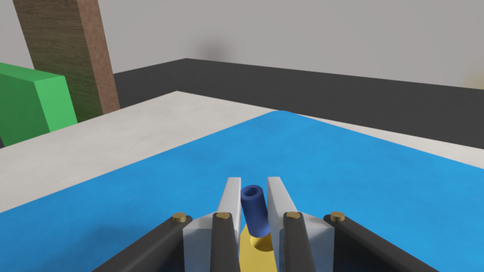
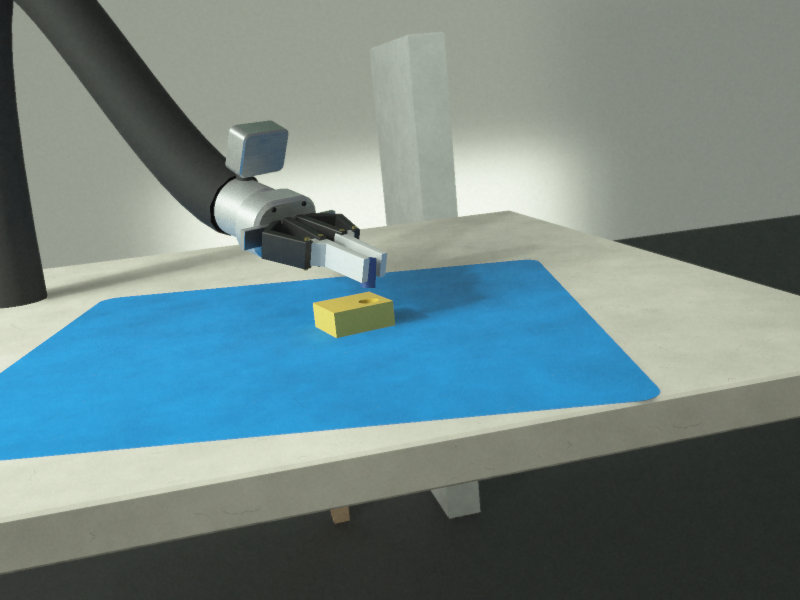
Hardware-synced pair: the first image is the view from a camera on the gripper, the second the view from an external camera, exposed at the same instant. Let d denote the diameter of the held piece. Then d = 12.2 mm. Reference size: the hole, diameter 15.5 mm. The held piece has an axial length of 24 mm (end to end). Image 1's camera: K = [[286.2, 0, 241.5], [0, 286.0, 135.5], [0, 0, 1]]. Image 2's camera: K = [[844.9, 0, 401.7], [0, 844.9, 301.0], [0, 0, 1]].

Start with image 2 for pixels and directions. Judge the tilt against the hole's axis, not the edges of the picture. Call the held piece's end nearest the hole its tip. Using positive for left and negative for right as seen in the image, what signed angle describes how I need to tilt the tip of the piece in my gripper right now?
-8°
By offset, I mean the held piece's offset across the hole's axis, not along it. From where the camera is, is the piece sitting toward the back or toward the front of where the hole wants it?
back
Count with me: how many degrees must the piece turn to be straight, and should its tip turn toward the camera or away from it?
8 degrees, away from the camera.
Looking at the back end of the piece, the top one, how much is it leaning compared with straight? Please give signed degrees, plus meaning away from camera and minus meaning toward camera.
+8°
